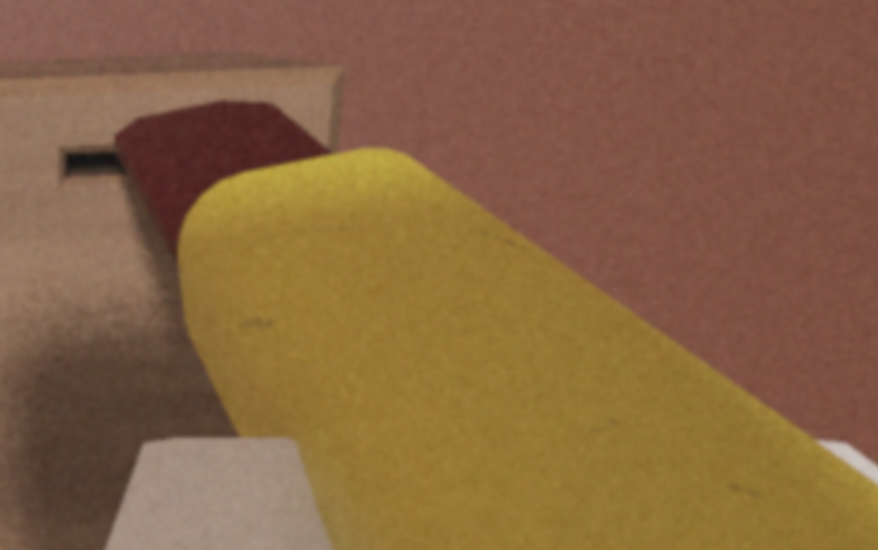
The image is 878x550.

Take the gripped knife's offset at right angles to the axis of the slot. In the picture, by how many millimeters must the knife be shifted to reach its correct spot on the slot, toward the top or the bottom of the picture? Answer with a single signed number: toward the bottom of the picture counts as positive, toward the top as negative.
+5.0 mm

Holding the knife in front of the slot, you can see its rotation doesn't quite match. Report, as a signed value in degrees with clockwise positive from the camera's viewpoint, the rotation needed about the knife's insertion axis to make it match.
+9 degrees

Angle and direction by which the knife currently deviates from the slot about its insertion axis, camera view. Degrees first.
9° counterclockwise

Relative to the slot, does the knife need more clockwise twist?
Yes.

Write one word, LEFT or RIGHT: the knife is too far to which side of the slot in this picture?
RIGHT

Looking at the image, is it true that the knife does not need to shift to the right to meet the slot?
Yes

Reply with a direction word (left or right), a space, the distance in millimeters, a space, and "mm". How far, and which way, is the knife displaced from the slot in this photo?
right 3.0 mm

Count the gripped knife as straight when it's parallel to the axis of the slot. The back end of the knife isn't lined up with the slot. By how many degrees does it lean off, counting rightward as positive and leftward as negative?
-3°

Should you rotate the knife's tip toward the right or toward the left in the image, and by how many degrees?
Toward the left, 3°

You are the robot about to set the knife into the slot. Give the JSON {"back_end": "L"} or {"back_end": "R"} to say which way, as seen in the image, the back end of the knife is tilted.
{"back_end": "L"}

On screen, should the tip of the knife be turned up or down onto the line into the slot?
down

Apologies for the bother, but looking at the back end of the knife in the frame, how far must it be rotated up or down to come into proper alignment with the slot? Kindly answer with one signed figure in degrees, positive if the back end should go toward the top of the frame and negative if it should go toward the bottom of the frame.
+6°

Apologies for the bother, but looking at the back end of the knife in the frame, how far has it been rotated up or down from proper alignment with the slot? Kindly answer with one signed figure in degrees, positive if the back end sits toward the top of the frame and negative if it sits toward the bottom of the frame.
-6°
